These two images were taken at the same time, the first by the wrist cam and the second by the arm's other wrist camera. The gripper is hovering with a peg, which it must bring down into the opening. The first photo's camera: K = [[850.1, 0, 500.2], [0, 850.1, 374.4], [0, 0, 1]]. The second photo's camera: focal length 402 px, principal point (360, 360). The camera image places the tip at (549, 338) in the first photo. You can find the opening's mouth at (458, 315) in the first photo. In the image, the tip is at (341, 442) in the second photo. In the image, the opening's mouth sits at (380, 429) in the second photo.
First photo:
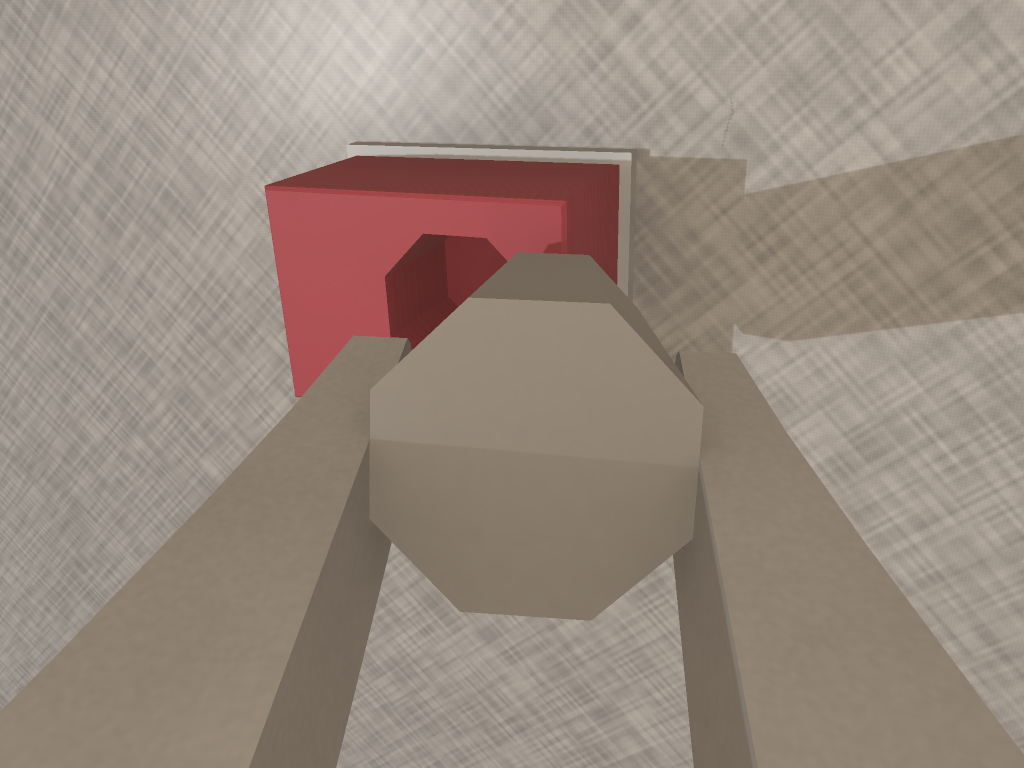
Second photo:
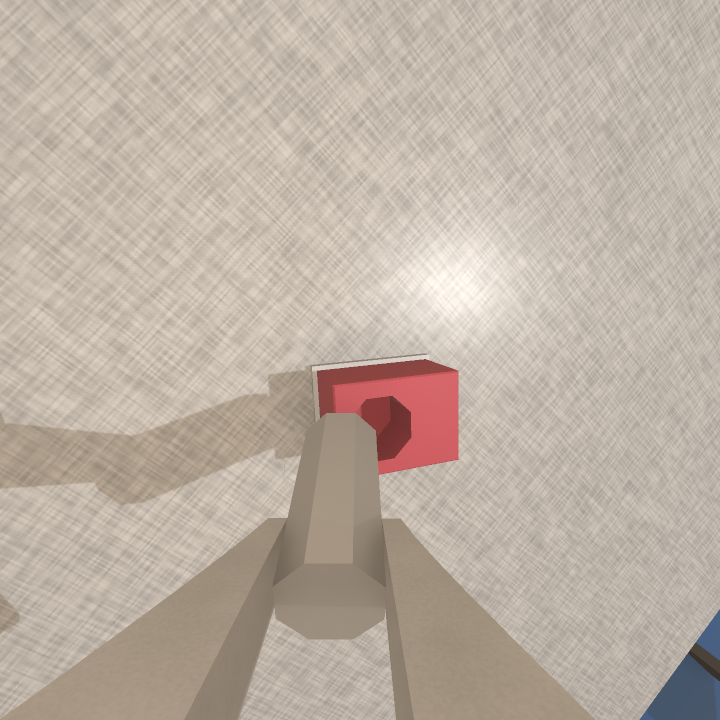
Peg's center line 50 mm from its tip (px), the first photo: (540, 406)
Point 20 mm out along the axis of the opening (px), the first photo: (409, 354)
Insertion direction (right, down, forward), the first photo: [0.38, -0.39, 0.84]
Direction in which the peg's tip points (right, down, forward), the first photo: [0.08, -0.19, 0.98]
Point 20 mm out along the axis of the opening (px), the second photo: (397, 445)
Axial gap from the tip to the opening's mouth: 7.1 mm
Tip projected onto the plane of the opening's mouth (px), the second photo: (337, 436)
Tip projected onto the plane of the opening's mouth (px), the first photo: (562, 324)
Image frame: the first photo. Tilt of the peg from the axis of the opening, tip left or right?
Left
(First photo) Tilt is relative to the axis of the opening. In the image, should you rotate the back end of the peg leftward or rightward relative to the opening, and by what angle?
Leftward, 17°
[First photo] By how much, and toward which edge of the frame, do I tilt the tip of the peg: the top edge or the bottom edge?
13° toward the top edge
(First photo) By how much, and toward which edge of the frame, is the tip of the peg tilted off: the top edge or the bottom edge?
13° toward the bottom edge
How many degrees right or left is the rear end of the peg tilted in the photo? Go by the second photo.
17° left.
